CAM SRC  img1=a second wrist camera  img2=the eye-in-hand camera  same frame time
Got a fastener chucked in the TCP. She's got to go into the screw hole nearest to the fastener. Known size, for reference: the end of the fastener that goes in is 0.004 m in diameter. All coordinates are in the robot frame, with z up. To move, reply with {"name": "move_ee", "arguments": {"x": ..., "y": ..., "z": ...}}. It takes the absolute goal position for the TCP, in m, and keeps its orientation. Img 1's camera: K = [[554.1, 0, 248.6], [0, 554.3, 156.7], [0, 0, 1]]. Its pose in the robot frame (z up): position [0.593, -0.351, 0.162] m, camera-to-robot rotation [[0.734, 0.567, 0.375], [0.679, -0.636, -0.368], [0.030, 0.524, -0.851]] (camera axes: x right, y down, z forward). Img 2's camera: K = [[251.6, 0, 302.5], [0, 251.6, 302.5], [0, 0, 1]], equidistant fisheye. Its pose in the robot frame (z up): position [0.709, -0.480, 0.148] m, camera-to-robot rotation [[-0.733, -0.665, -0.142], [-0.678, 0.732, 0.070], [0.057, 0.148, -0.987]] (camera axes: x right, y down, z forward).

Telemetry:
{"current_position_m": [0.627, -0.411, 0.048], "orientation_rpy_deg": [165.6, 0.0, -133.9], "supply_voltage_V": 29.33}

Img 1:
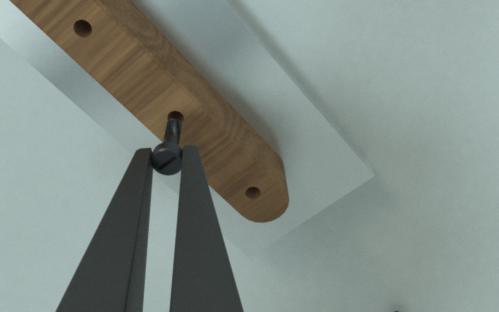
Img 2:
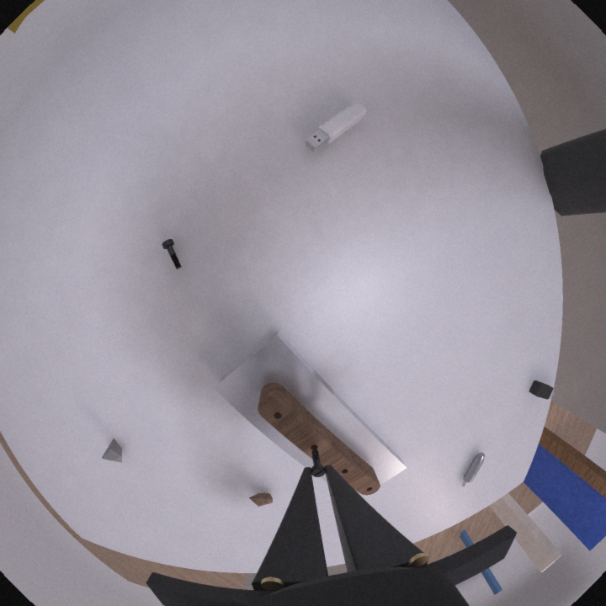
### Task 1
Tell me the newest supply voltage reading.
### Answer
29.33 V
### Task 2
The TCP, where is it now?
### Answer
[0.627, -0.411, 0.048]
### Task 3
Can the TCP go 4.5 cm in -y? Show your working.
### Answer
Now at [0.627, -0.411, 0.048]
Move by [0.000, -0.045, 0.000]
x: 0.627 + 0.000 = 0.627
y: -0.411 - 0.045 = -0.456
z: 0.048 + 0.000 = 0.048
Final answer: {"name": "move_ee", "arguments": {"x": 0.627, "y": -0.456, "z": 0.048}}
